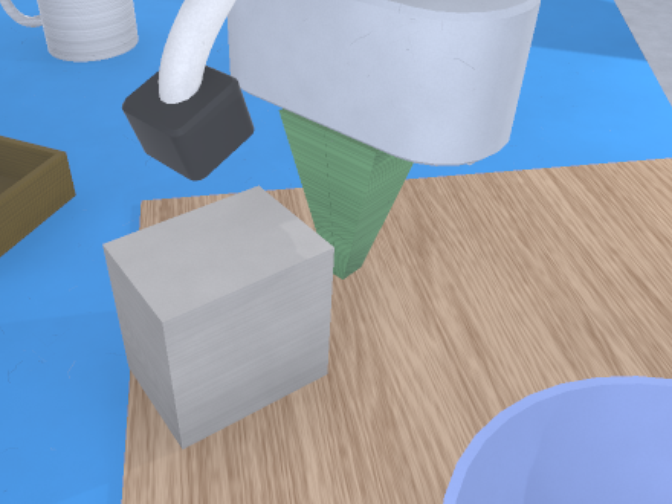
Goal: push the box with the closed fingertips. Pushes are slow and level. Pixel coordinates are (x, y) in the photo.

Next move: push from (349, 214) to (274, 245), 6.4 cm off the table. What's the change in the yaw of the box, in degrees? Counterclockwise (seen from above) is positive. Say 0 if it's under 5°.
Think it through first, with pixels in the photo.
In the photo, it goes mostly left.
The center of mass is at (221, 313). Projected to the push's height, it's at (218, 269).
The push's line passes through the center of mass.
Pushing left, through the center of mass, slides it with almost no turn.
Answer: 0
